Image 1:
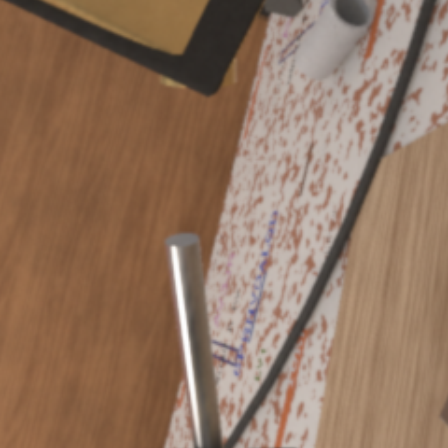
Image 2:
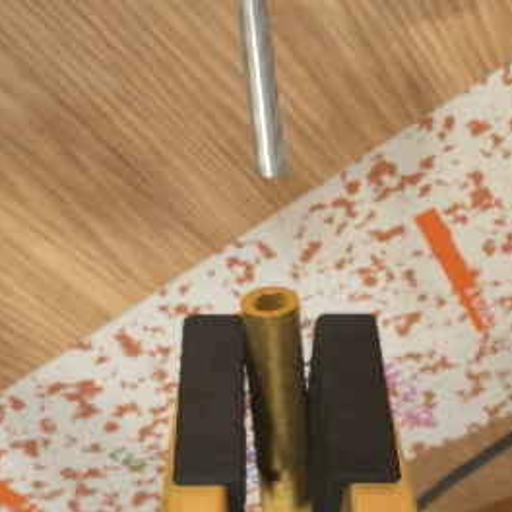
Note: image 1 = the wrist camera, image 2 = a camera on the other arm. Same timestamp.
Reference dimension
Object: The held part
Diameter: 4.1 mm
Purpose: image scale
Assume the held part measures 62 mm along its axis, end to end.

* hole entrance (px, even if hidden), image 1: (197, 81)
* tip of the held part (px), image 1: (181, 240)
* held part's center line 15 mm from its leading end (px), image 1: (195, 348)
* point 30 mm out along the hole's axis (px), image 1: (197, 328)
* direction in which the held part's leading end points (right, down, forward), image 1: [-0.11, -0.91, -0.41]
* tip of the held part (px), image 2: (270, 172)
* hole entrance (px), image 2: (269, 300)
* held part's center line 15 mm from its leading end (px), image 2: (258, 53)
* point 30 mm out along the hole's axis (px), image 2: (249, 84)
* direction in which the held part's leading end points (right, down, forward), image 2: [0.11, 0.98, 0.15]
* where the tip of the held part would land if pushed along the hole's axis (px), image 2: (282, 305)
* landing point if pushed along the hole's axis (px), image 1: (180, 78)
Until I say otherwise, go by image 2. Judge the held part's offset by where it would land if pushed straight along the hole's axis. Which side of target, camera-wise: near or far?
Near.
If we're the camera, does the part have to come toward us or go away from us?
away from us
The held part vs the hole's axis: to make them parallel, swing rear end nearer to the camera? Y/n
yes
